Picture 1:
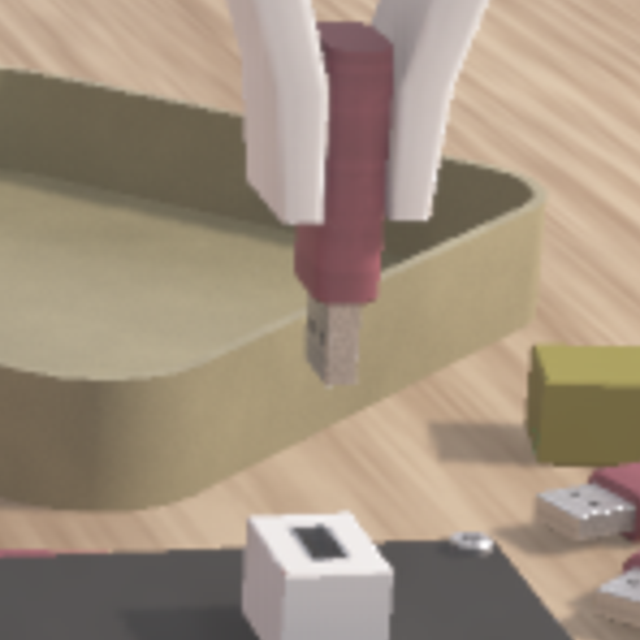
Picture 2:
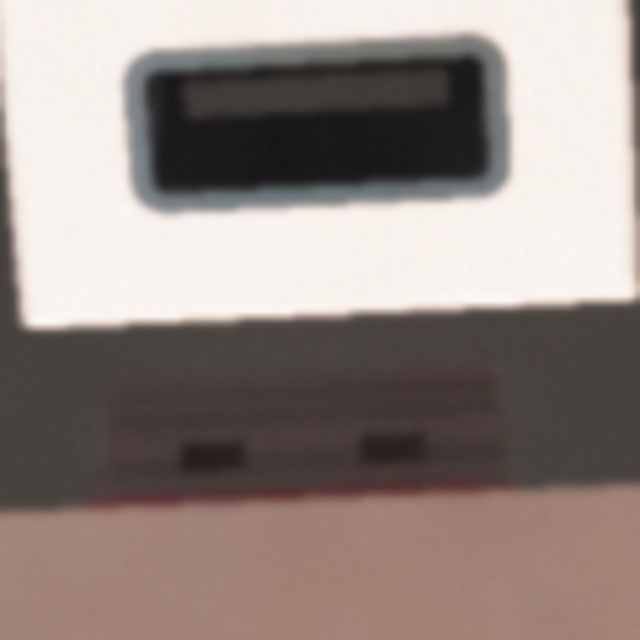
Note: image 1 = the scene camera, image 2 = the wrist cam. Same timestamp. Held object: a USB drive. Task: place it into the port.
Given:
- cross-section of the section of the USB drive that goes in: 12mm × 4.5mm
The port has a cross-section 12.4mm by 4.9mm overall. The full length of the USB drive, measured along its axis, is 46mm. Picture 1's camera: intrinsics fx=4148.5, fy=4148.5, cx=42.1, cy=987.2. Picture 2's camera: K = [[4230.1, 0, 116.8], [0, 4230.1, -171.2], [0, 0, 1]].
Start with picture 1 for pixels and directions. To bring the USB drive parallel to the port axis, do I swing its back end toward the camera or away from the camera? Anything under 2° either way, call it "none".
none
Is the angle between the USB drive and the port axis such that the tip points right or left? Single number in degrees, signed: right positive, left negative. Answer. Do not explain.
0
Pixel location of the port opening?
[319, 542]
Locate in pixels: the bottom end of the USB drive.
[329, 371]
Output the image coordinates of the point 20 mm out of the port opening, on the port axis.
[328, 406]
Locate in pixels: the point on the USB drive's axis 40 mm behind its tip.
[348, 84]
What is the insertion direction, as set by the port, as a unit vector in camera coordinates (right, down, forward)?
[-0.03, 0.89, 0.46]
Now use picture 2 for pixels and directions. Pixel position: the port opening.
[317, 124]
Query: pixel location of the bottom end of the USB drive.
[308, 433]
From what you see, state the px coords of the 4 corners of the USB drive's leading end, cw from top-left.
[109, 376], [500, 358], [506, 490], [120, 507]
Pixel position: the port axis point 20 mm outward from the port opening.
[313, 366]
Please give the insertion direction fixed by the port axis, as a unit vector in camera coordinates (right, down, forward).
[0.05, -0.32, 0.95]
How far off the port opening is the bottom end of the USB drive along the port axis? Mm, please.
25.1 mm
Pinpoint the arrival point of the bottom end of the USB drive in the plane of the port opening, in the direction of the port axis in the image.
[313, 120]
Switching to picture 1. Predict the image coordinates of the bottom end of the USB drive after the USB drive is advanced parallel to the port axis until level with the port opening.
[318, 543]
